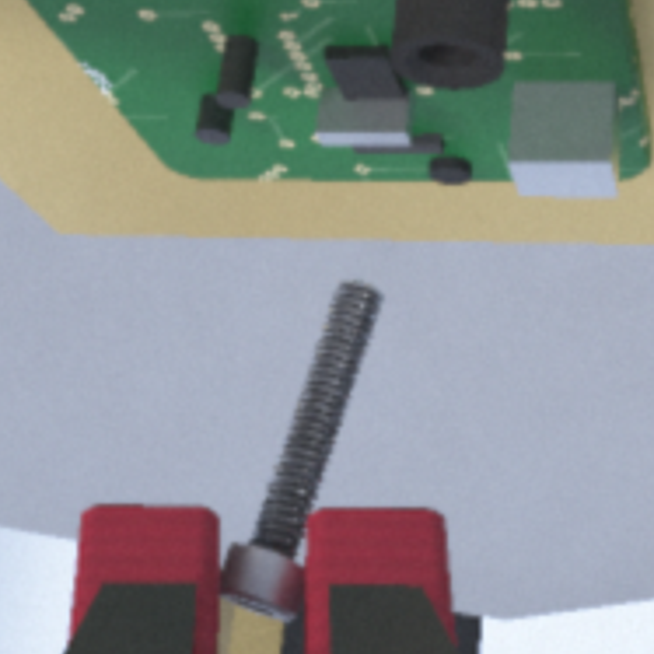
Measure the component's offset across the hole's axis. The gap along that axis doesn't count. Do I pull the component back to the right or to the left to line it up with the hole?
right
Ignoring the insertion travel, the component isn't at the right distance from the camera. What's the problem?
It's too far from the camera.
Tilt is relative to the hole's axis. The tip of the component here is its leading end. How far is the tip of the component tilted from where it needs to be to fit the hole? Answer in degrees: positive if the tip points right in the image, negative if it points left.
+12°
